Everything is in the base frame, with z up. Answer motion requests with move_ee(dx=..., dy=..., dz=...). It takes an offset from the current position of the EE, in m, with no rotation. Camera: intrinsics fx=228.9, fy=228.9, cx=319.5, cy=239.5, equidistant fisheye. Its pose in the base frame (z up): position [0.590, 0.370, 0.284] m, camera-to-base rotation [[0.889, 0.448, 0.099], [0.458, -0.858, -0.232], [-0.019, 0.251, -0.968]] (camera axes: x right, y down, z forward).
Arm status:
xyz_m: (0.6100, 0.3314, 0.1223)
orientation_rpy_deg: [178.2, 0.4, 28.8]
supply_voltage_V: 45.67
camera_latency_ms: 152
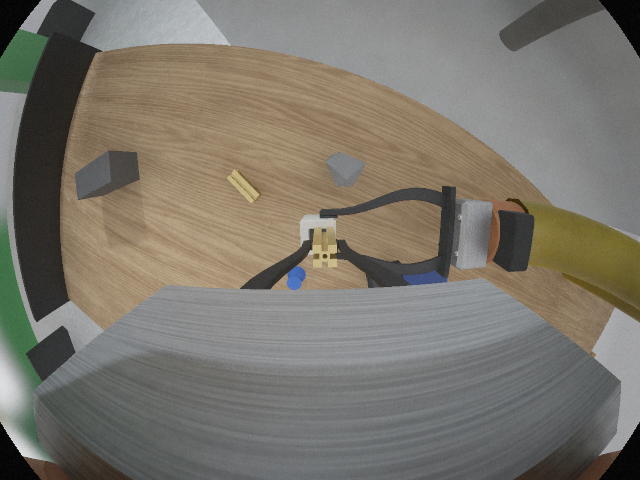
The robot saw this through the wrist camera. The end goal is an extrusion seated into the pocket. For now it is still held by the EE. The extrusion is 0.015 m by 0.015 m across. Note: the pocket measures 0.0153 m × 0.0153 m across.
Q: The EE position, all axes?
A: (0.6100, 0.3314, 0.1223)

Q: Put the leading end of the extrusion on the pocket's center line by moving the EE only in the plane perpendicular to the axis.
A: move_ee(dx=-0.0034, dy=-0.0039, dz=0.0001)

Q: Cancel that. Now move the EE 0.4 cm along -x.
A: move_ee(dx=-0.0040, dy=0.0000, dz=0.0000)
